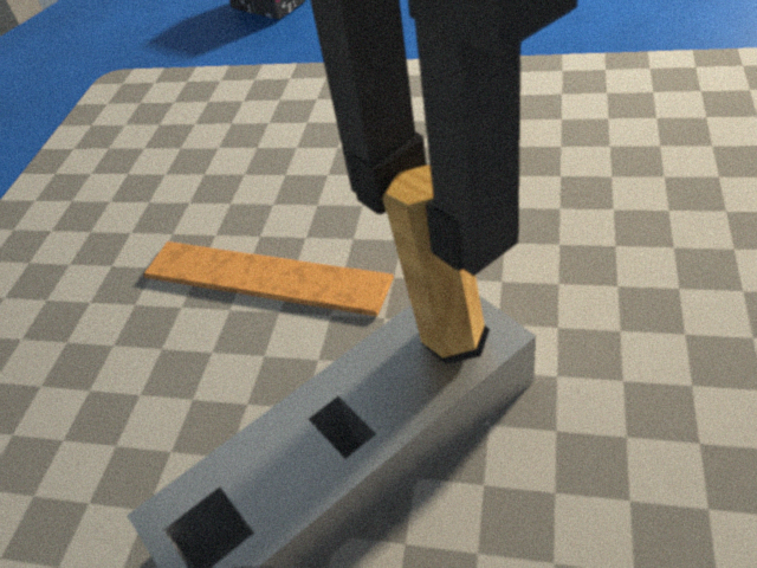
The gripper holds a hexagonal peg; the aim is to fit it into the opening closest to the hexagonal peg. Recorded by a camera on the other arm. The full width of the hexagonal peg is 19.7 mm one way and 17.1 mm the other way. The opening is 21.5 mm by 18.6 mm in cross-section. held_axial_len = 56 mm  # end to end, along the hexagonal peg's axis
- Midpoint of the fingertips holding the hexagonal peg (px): [429, 216]
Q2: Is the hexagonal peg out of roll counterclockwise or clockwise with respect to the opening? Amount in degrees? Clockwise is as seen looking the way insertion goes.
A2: 0°
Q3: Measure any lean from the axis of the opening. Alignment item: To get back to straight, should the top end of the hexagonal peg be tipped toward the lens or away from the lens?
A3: The top end should be tipped 6° toward the lens.
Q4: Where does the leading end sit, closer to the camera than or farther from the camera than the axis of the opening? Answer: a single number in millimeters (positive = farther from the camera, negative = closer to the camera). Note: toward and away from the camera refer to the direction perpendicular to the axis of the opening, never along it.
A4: -0.6
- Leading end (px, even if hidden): [453, 335]
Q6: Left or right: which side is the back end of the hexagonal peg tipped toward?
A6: Left
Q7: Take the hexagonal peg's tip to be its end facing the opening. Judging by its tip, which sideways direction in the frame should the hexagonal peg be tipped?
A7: Left
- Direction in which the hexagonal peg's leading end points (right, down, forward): [0.23, 0.73, 0.65]
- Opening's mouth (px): [455, 336]
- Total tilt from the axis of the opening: 8°
